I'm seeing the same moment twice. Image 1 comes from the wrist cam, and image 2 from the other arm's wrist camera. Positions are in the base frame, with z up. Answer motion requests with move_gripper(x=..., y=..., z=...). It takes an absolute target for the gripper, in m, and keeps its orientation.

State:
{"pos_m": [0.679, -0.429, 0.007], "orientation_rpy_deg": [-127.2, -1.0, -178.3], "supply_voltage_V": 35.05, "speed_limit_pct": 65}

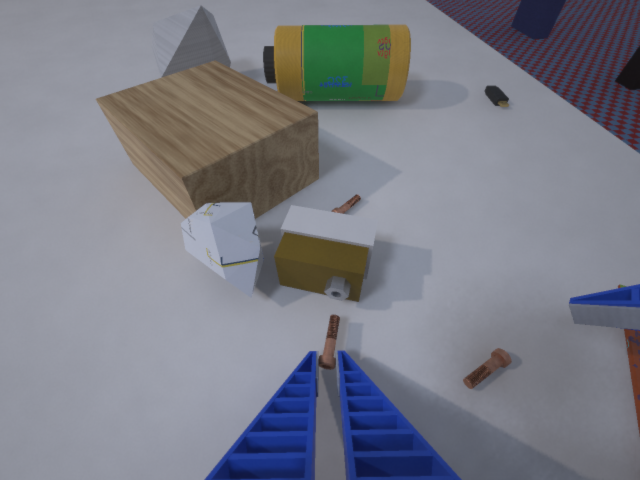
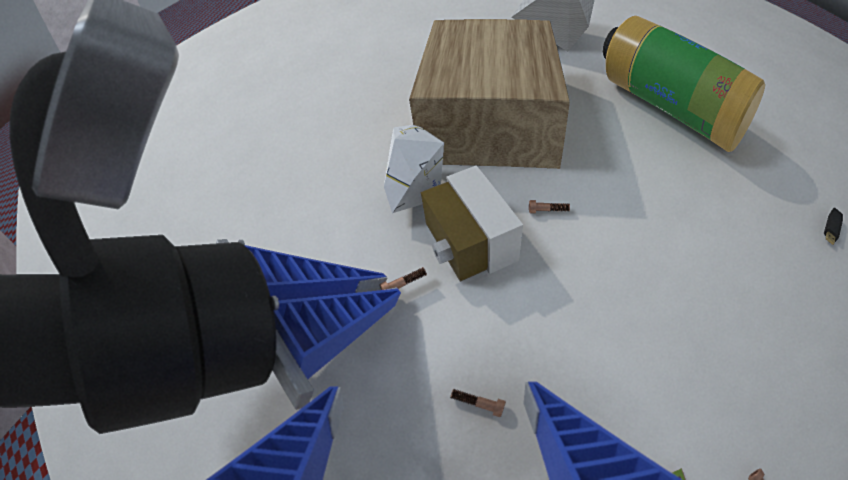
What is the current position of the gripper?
[0.679, -0.429, 0.007]
